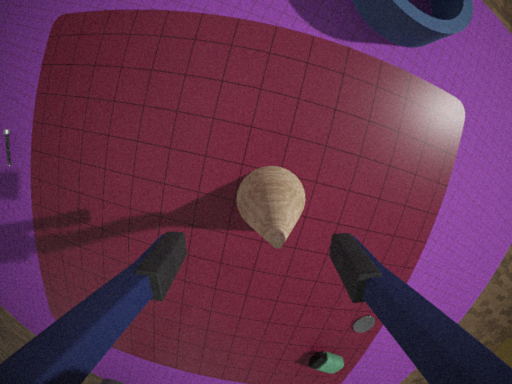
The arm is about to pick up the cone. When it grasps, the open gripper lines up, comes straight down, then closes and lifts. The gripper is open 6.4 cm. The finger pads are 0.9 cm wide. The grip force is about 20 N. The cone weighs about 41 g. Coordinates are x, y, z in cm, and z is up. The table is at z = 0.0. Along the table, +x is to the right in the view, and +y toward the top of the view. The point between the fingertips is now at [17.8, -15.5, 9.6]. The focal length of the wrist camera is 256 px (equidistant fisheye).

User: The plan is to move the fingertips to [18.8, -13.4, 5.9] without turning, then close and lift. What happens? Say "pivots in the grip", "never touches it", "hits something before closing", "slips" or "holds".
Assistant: never touches it
